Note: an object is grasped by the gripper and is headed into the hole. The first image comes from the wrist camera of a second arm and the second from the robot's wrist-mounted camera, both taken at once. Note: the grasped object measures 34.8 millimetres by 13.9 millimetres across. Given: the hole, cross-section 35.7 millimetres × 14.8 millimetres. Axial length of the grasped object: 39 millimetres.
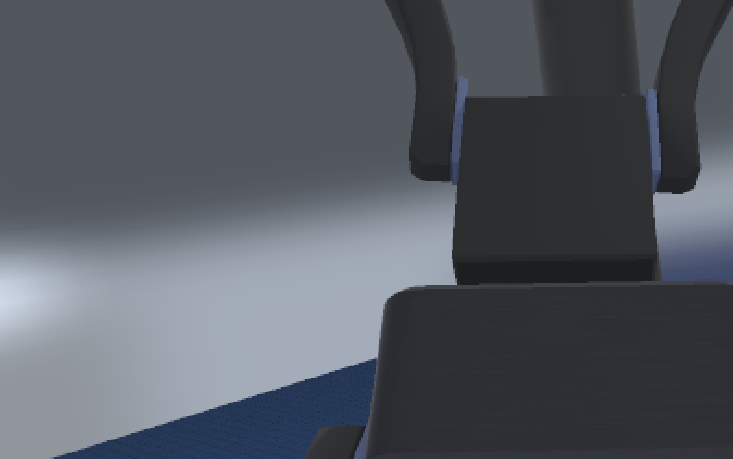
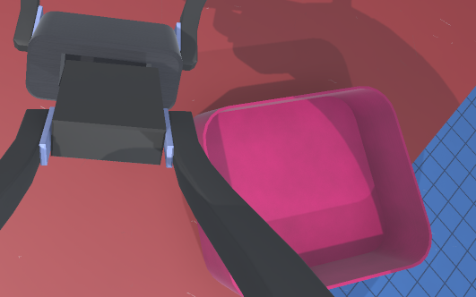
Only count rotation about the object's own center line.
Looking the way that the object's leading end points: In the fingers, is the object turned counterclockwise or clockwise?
Clockwise
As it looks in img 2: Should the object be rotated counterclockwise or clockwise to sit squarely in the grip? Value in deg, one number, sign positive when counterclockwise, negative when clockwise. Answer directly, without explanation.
+5
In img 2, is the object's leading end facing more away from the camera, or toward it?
Away
